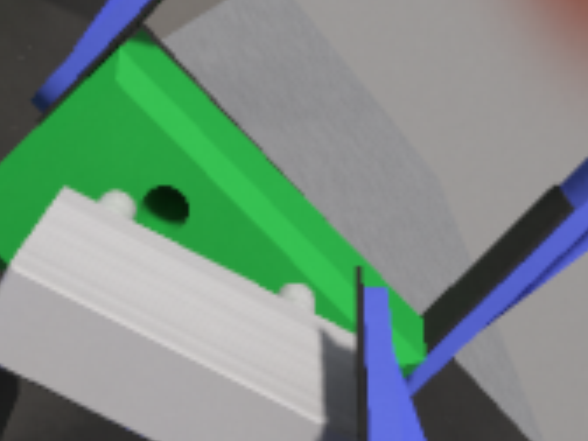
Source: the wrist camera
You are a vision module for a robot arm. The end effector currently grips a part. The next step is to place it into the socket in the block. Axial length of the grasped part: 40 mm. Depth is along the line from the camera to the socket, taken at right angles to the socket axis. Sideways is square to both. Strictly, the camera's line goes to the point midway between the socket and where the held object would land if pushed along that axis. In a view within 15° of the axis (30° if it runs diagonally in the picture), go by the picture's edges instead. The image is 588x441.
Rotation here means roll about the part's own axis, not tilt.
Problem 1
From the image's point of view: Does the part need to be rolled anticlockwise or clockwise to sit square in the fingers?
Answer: Anticlockwise
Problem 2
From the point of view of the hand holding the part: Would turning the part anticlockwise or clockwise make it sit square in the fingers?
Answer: Anticlockwise
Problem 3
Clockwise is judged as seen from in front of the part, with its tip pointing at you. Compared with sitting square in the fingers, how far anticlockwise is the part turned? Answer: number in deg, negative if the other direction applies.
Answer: 29
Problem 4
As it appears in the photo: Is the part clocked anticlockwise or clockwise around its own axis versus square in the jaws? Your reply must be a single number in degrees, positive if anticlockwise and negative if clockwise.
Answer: -29
